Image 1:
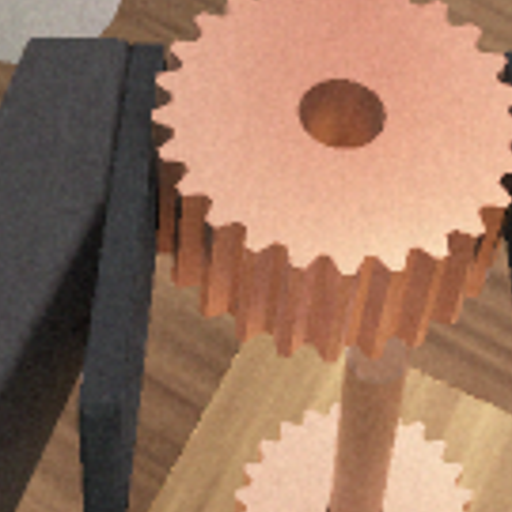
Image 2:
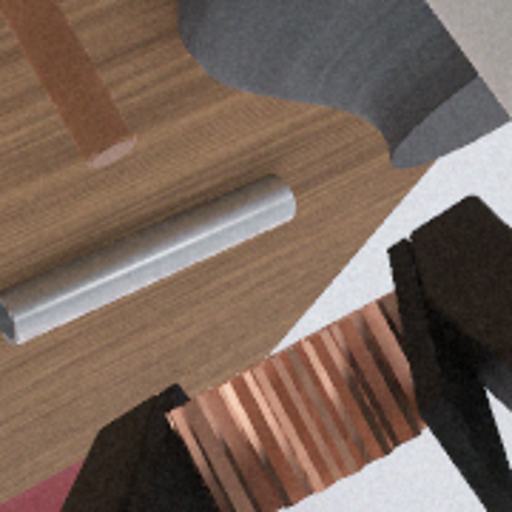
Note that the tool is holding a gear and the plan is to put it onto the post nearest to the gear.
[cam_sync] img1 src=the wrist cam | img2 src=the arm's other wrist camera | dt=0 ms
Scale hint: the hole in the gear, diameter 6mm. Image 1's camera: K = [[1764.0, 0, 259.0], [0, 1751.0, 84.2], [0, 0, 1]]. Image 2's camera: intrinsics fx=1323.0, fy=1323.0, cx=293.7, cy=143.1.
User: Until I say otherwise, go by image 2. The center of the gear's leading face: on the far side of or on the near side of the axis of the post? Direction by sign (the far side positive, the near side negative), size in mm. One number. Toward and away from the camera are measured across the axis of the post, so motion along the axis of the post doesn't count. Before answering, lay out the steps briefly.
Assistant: Image 2: leading end at (288, 347), post at (113, 154)
Image 1: leading end at (325, 208), post at (378, 352)
Let g be the gap along the axis, d the offset away from image 2's camera, and s the offset to the right in image 2
s ≈ 5.3 mm
In image 2 it looks 23.8 mm out along the axis: 0.96 g + 0.29 d - 0.01 s = 23.8
In image 1 it looks 9.8 mm out along the axis: 0.4 g + 0.91 d + 0.09 s = 9.8
Solving: g = 25.1 mm, d = -0.8 mm
=> -0.8
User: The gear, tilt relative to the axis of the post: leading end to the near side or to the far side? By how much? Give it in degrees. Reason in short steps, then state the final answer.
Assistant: If it were straight, the gear would be seen about 84° from end-on
It's seen about 91° from end-on
Its back end leans 91 - 84 = 7° to the far side, so its leading end points to the near side
=> 7° to the near side
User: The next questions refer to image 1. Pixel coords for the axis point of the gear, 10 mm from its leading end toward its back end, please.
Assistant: (339, 127)
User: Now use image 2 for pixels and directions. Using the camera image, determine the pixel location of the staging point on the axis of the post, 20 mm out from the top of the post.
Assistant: (213, 329)
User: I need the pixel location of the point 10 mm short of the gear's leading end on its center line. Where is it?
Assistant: (339, 443)
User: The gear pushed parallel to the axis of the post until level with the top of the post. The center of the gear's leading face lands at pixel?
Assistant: (158, 125)
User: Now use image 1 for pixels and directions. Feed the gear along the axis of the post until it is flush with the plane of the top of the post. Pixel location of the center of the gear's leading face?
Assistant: (315, 345)
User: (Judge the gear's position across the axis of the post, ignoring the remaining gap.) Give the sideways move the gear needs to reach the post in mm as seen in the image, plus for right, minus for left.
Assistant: +5.3 mm
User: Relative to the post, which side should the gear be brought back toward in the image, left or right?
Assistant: Right
